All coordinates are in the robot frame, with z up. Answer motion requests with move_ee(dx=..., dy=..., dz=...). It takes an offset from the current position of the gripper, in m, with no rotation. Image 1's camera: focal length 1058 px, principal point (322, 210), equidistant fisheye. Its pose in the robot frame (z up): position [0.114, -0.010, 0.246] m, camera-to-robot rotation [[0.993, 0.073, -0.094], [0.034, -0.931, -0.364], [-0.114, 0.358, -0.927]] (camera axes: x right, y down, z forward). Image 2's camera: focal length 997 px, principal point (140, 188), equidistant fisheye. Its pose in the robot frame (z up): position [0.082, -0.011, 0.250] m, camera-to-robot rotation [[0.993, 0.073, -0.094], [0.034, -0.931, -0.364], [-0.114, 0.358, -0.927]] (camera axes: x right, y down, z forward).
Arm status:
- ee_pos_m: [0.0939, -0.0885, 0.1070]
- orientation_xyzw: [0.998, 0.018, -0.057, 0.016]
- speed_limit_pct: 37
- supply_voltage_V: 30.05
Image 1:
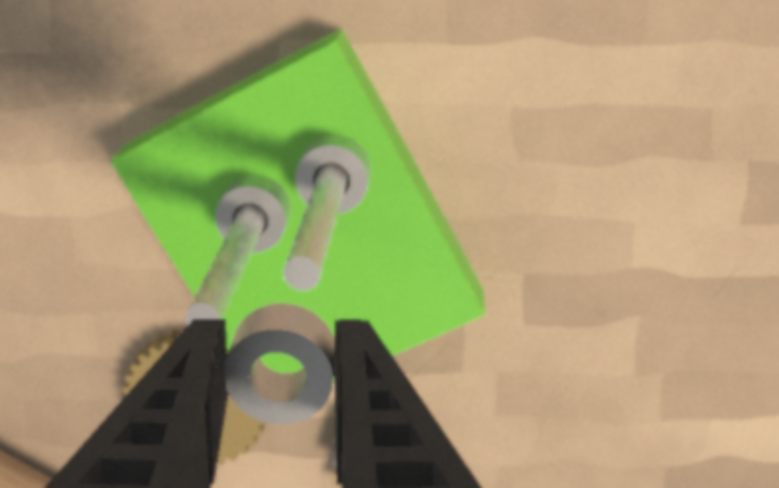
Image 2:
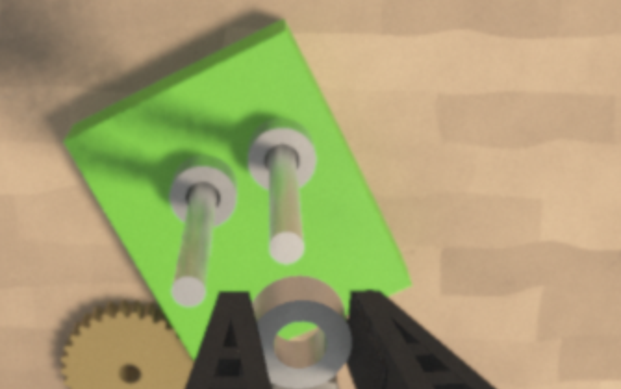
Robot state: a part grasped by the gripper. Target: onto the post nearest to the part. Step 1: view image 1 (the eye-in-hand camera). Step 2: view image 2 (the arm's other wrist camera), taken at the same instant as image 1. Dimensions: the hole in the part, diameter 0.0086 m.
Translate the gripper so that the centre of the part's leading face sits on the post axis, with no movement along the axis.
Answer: move_ee(dx=-0.0011, dy=-0.0003, dz=0.0000)

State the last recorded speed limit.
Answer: 37%

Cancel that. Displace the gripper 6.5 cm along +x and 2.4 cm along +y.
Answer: move_ee(dx=0.0650, dy=0.0240, dz=0.0000)
